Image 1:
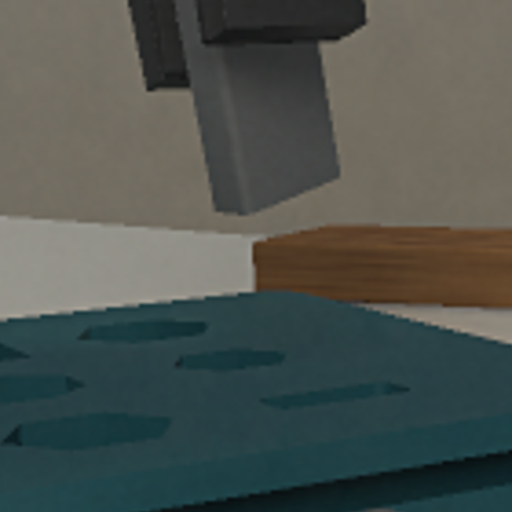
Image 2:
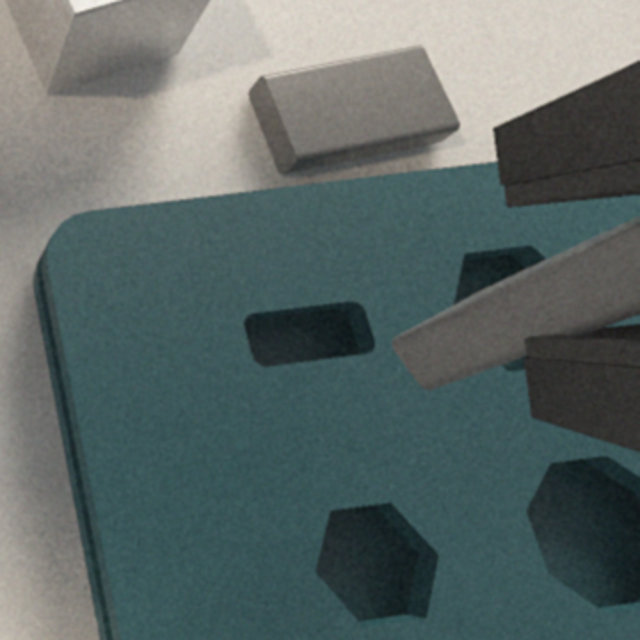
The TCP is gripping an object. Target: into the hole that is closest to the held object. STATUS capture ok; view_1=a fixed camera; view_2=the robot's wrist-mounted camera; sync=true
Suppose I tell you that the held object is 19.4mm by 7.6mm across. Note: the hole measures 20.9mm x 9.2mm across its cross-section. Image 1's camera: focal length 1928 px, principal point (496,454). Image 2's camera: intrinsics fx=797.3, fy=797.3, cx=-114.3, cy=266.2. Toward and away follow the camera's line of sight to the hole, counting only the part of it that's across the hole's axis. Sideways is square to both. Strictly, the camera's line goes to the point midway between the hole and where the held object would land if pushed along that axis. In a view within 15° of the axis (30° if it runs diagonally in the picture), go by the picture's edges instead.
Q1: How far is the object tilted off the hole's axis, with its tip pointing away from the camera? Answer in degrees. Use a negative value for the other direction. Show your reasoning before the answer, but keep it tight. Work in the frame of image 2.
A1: Tip at (457,338)
20 mm back along its center line: (603,276)
If it were straight, that would be at (582,297)
The difference has a component of 32.8 px further from the camera
At about 8.5 px/mm, that's 32.8 / 8.5 = 3.9 mm
Its rear end leans asin(3.9 / 20) = 11° that way, so its tip points nearer to the camera
Answer: -11

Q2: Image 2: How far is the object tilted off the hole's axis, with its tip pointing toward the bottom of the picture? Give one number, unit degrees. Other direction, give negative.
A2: 3

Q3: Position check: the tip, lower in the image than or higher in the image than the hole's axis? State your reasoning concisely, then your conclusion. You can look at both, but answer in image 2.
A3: Tip at (457,338), hole at (309,333)
Gap along the axis ≈ 28.2 mm
Pushed straight in, it lands at (342,377)
Its miss has a component of 53.2 px toward the bottom of the picture
Scale that way ≈ 6.36 px/mm
Offset = 53.2 / 6.36 = 8.4 mm
Answer: lower

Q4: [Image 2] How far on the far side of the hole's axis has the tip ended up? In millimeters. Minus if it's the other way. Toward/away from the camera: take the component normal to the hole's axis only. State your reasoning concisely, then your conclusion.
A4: Image 2: tip at (457,338), hole at (309,333)
Image 1: tip at (278,193), hole at (335,395)
Let g be the gap along the axis, d the offset away from image 2's camera, and s the offset downward in image 2
s ≈ 8.4 mm
In image 2 it looks 14.9 mm out along the axis: 0.5 g + 0.86 d - 0.05 s = 14.9
In image 1 it looks 28.7 mm out along the axis: 0.98 g - 0.12 d + 0.15 s = 28.7
Solving: g = 28.2 mm, d = 1.4 mm
Answer: 1.4

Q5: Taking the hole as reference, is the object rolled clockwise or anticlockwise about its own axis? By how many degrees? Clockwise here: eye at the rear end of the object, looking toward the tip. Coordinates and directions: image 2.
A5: anticlockwise, 19 degrees
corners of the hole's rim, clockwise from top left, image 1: (253,399), (384,381), (415,390), (281,410)
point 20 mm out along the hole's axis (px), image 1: (327,254)
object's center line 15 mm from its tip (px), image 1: (260,88)
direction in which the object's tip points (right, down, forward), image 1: [0.13, 0.91, 0.39]
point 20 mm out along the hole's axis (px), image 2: (378,301)
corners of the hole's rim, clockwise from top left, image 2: (240,314), (361,299), (379,352), (255,368)
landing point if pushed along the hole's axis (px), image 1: (289,389)
